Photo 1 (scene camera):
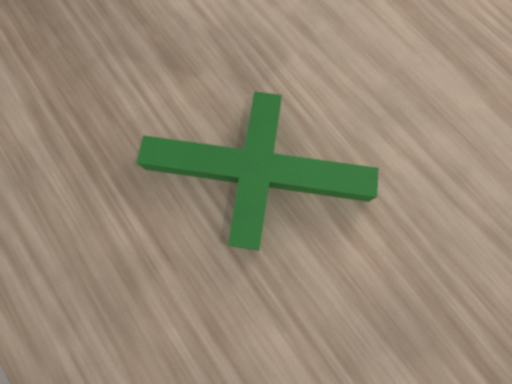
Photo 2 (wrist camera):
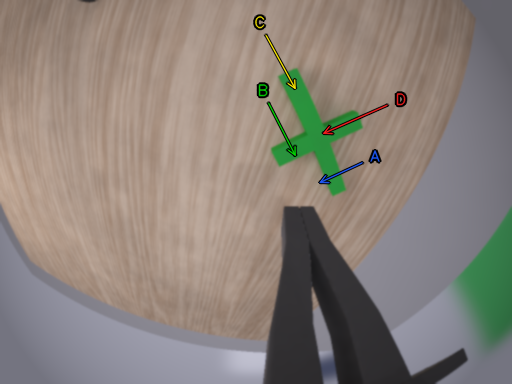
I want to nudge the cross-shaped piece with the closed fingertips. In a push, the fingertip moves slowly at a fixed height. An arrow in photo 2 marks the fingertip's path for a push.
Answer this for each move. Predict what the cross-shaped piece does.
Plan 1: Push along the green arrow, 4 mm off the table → It slides, and turns counterclockwise by about 25° (seen from above).
